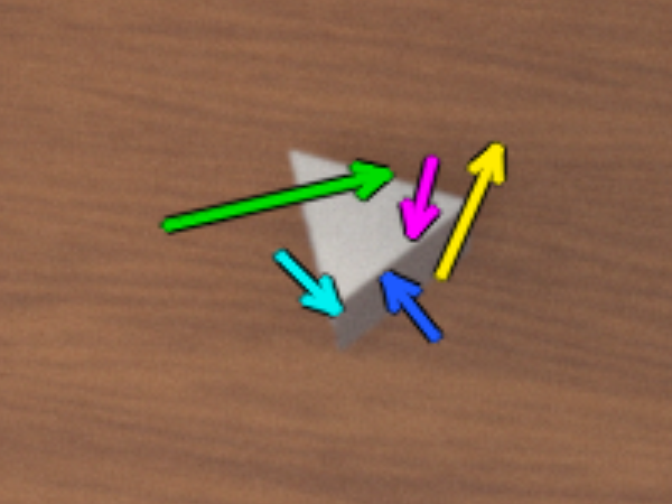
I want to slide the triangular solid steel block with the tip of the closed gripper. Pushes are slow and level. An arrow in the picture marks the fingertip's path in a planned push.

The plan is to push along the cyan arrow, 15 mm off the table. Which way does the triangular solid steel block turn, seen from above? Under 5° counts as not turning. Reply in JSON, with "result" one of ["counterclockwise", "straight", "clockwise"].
{"result": "counterclockwise"}
